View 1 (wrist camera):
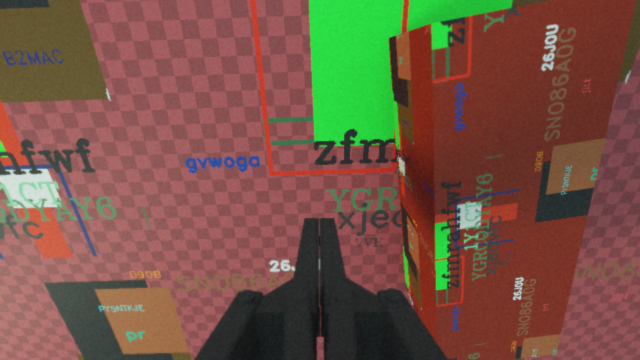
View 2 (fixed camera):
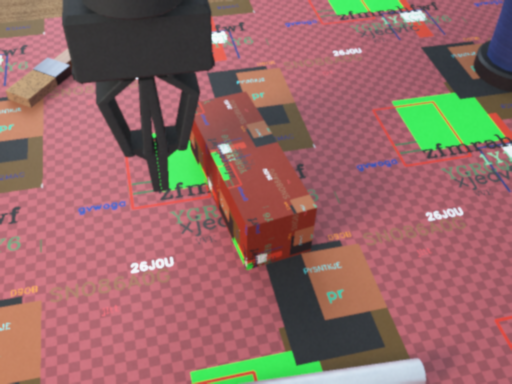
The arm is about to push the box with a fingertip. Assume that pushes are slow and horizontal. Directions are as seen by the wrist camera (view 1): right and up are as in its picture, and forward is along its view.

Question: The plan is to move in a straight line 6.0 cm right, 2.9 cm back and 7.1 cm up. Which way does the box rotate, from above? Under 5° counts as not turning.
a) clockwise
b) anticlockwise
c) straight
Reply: a

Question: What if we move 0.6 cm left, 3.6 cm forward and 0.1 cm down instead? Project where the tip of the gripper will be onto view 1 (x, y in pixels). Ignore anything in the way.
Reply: (310, 228)

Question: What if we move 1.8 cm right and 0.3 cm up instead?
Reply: (358, 233)

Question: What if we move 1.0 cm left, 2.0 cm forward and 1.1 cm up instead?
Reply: (300, 211)

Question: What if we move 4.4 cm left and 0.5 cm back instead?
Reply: (222, 242)

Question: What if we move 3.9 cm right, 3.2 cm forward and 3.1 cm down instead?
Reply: (386, 280)

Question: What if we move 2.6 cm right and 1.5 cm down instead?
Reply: (375, 272)

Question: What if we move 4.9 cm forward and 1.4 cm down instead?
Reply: (319, 244)

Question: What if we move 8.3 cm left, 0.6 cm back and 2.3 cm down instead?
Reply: (132, 294)
